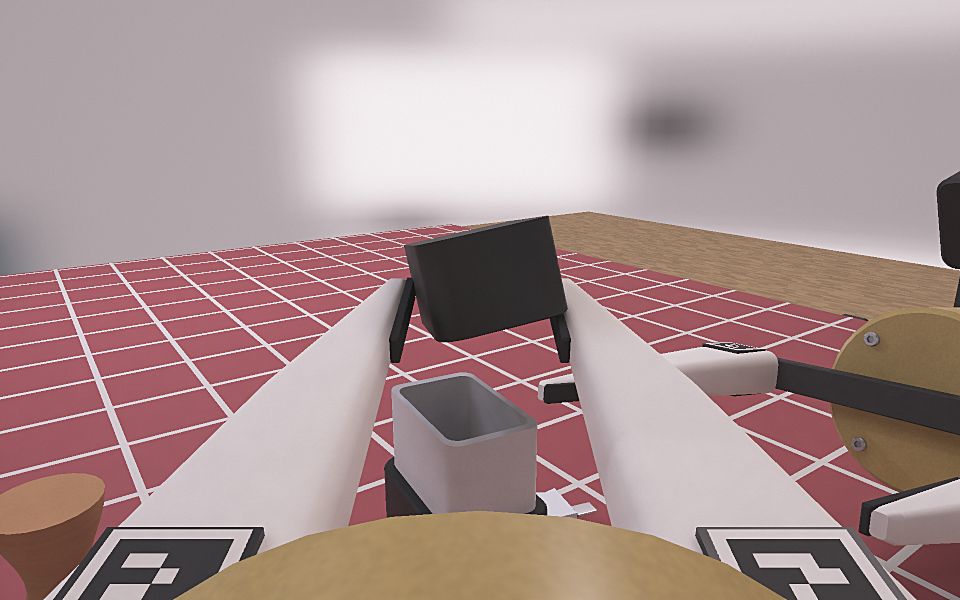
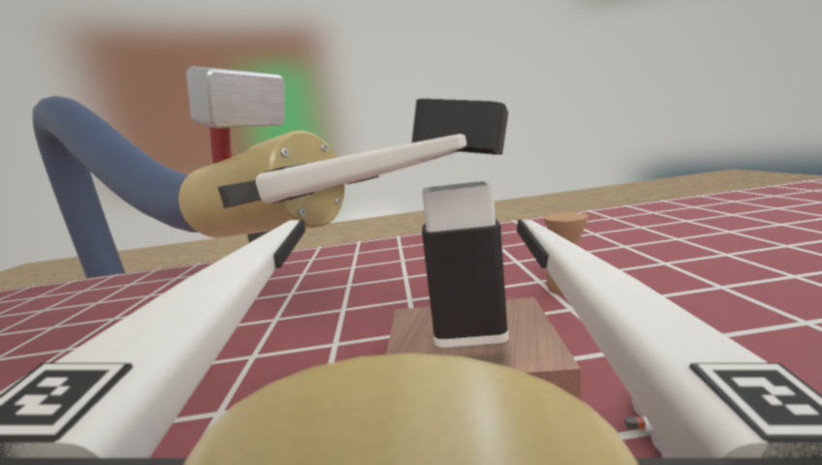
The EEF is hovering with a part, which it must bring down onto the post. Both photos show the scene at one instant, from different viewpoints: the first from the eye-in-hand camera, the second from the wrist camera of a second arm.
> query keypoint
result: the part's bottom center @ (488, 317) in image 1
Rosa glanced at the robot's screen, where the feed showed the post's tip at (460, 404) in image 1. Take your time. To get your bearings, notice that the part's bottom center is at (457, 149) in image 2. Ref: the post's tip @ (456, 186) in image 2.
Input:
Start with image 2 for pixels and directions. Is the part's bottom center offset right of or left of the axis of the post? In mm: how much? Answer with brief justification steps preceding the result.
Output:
Bottom at (457, 149), post at (456, 186)
Gap along the axis ≈ 19.3 mm
Pushed straight on, it lands at (461, 188)
Its miss has a component of 4.7 px right
Scale that way ≈ 1.96 px/mm
Offset = 4.7 / 1.96 = 2.4 mm
Answer: Right, 2.4 mm

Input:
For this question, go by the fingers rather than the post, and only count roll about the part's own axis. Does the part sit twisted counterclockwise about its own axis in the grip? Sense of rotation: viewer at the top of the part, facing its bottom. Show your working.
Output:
Across its bottom, its midline runs from (417, 145) to (501, 152)
Square in the fingers, that would run from (420, 146) to (499, 151)
So it's rolled about 11° counterclockwise
Answer: Yes

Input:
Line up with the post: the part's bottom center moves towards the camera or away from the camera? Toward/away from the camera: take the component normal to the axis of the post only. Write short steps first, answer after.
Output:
Image 2: bottom at (457, 149), post at (456, 186)
Image 1: bottom at (488, 317), post at (460, 404)
Let g be the gap along the axis, d the offset away from image 2's camera, and s the offset to the right in image 2
s ≈ 2.4 mm
In image 2 it looks 18.1 mm out along the axis: 0.99 g + 0.13 d = 18.1
In image 1 it looks 6.9 mm across the axis (right is positive): -0.92 d - 0.39 s = 6.9
Solving: g = 19.4 mm, d = -8.5 mm
Answer: Away

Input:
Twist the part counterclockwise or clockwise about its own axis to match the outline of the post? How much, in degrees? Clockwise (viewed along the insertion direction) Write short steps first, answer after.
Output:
Across its bottom, its midline runs from (417, 145) to (501, 152)
Matched to the post, that would run from (414, 144) to (500, 153)
So it's rolled about 16° clockwise
Answer: Counterclockwise, 16 degrees

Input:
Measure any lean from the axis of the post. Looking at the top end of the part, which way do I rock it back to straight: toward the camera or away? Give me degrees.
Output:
Toward the camera, 8°

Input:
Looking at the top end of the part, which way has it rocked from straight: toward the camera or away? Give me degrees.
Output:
Away from the camera, 8°

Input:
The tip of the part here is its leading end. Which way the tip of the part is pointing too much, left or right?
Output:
It points too much to the left.

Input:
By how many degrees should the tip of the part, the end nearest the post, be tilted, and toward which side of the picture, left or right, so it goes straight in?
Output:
13° to the right

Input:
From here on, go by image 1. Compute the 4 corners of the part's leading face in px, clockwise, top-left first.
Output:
(420, 321), (525, 295), (576, 311), (439, 346)

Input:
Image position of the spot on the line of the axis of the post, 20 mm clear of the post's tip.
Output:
(459, 322)

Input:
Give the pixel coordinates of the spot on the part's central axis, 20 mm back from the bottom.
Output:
(469, 232)

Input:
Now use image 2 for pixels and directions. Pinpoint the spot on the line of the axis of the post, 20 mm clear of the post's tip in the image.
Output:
(452, 147)

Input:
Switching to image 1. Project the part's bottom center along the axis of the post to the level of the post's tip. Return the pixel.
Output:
(488, 394)

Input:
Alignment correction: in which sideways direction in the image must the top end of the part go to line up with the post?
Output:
Right

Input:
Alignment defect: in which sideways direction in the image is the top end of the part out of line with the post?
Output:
Left
